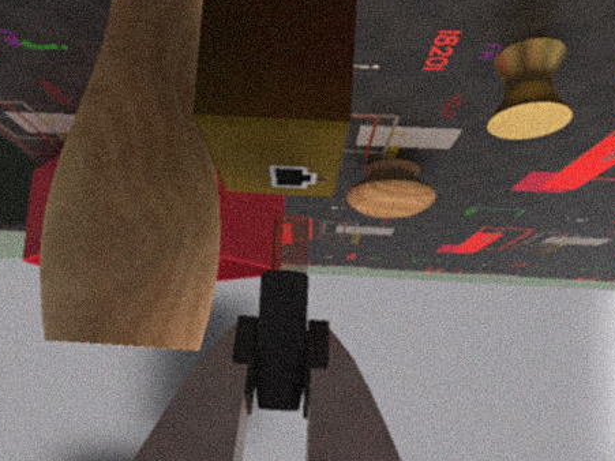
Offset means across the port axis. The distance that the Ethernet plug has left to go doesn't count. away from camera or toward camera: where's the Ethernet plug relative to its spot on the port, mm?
away from camera, 4 mm
